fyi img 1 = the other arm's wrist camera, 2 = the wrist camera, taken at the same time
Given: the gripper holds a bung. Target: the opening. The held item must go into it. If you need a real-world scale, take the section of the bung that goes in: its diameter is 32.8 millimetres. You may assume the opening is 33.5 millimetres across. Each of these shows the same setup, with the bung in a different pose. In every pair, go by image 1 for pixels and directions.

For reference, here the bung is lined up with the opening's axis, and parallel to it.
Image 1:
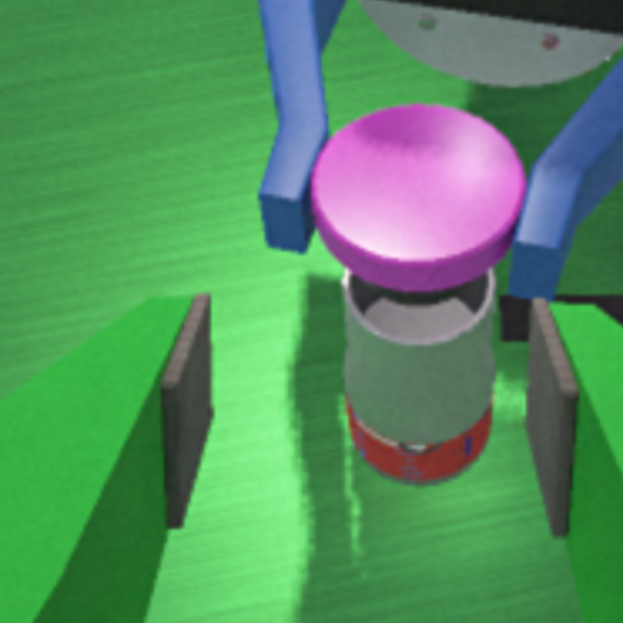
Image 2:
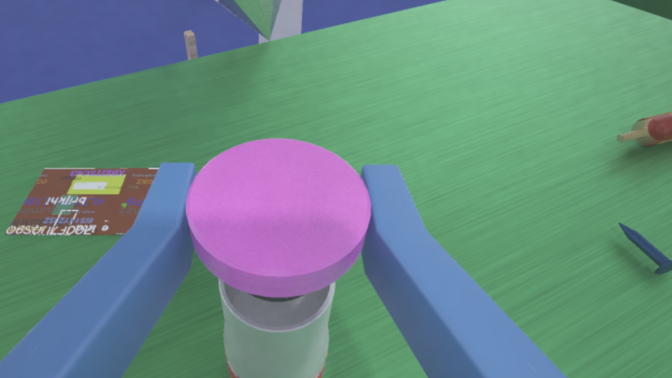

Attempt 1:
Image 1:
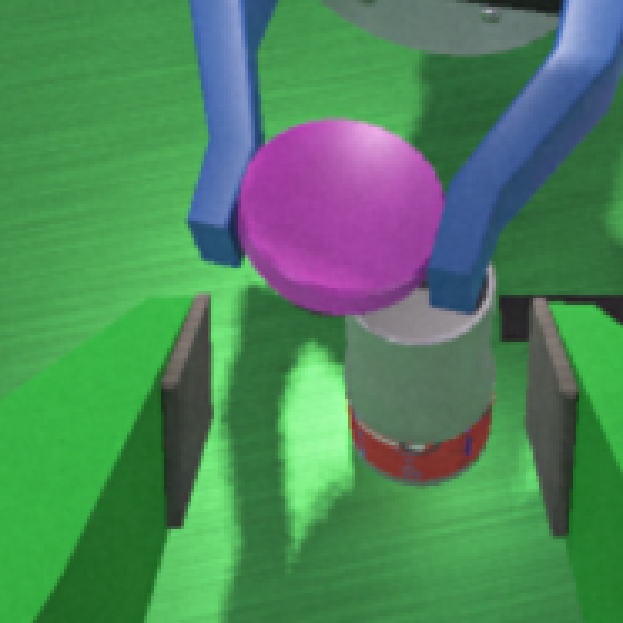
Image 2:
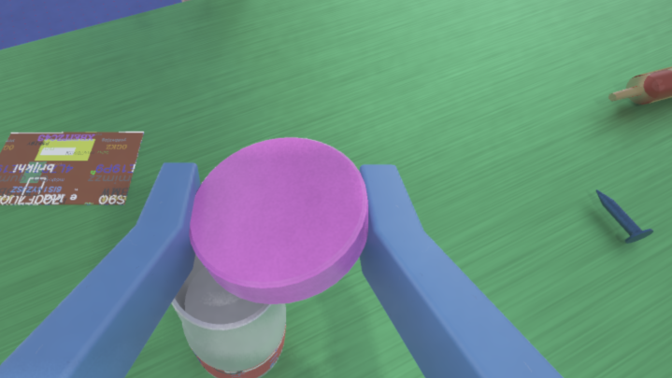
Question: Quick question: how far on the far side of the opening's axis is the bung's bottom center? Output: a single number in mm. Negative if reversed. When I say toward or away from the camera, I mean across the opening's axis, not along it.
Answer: 3
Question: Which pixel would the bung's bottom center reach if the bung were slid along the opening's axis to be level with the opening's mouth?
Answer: [329, 273]
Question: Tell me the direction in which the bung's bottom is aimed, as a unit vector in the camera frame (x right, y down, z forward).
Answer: [-0.16, 0.53, 0.83]

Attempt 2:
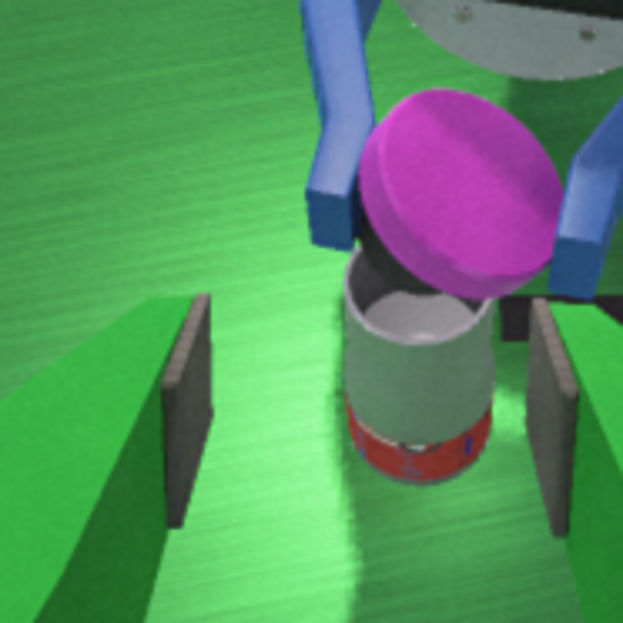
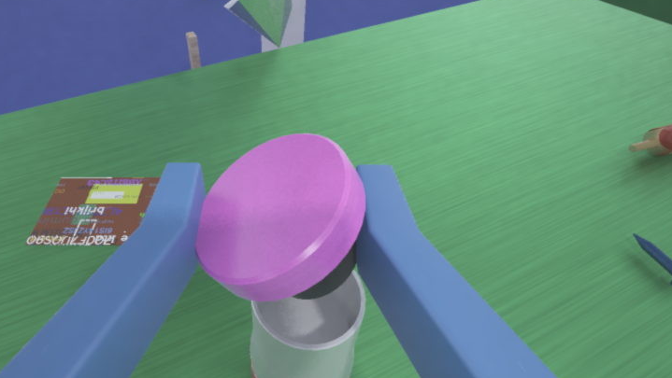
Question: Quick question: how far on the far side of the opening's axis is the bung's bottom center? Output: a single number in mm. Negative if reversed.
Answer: -2
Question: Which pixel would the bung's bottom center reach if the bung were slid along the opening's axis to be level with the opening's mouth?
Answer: [412, 286]
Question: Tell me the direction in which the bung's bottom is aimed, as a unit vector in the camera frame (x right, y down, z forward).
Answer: [-0.46, 0.47, 0.76]

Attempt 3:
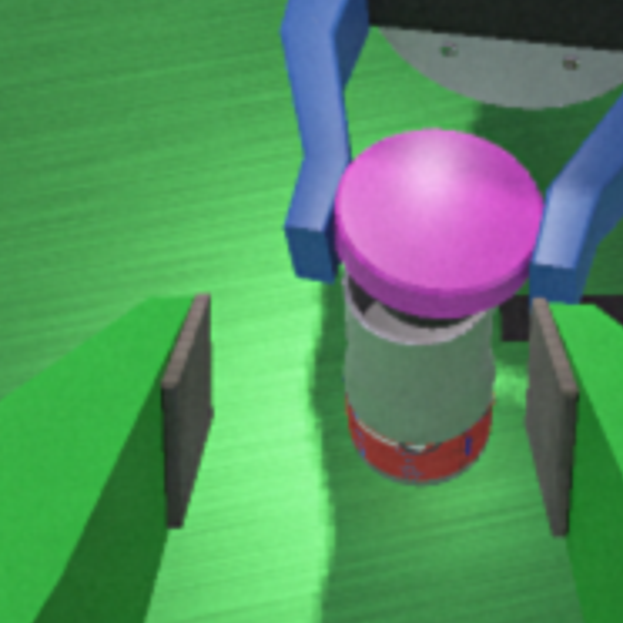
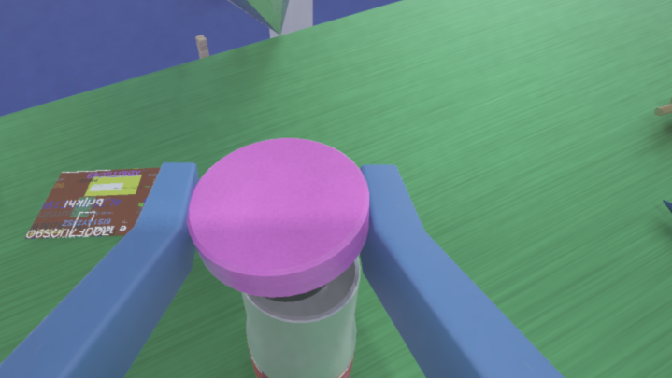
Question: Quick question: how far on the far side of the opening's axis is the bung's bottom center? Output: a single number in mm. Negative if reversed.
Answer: -1
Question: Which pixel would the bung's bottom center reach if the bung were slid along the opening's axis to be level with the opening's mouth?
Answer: [429, 283]
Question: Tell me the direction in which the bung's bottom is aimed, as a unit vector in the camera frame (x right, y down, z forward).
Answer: [-0.04, 0.61, 0.79]

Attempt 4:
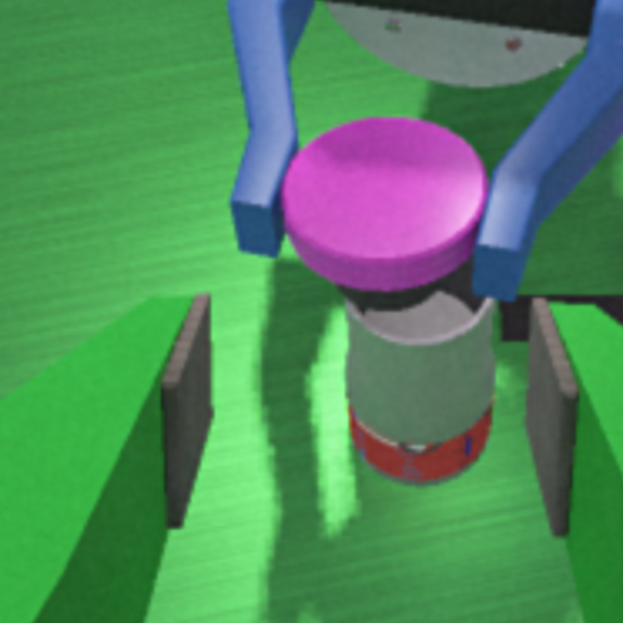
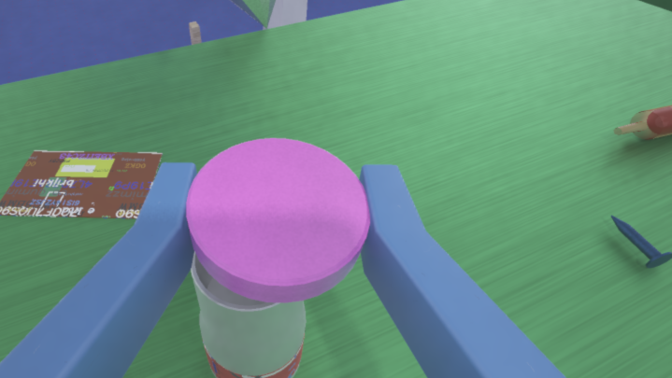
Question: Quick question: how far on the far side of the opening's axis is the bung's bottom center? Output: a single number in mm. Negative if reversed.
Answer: 3
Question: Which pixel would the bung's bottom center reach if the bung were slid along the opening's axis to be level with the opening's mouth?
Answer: [389, 269]
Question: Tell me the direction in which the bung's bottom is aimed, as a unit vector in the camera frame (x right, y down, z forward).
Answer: [0.06, 0.68, 0.73]

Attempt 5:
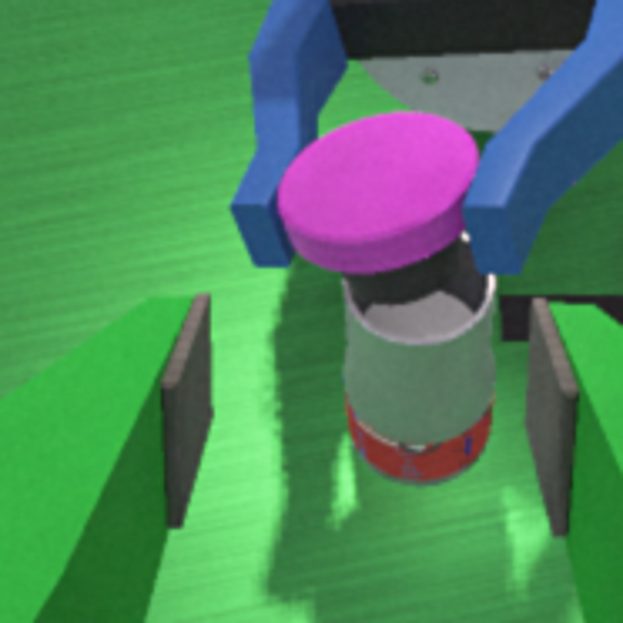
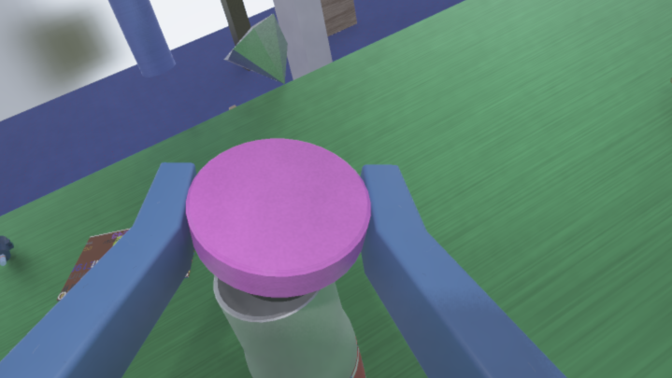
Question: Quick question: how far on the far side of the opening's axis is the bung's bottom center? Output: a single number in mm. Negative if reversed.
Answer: 1
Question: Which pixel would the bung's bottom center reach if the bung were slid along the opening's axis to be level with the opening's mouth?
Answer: [404, 274]
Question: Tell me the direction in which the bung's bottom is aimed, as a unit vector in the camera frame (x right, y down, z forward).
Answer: [0.25, 0.76, 0.60]
